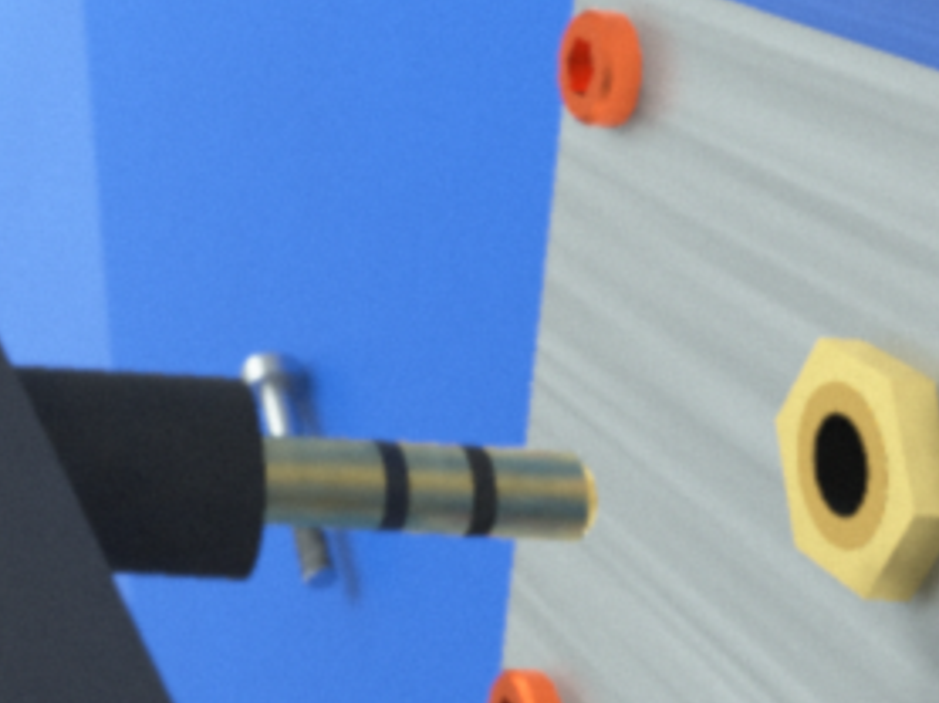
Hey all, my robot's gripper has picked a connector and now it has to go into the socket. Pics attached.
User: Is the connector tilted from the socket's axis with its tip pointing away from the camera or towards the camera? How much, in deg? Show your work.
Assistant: If it were straight, the connector would be seen about 65° from end-on
It's seen about 68° from end-on
Its rear end leans 68 - 65 = 3° away from the camera, so its tip points towards the camera
=> 3° towards
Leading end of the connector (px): (585,497)
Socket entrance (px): (841,464)
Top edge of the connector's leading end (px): (583,465)
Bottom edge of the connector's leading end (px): (586,529)
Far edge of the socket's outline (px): (813,463)
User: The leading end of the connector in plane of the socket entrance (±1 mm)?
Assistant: No
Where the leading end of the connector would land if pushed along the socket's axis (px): (836,515)
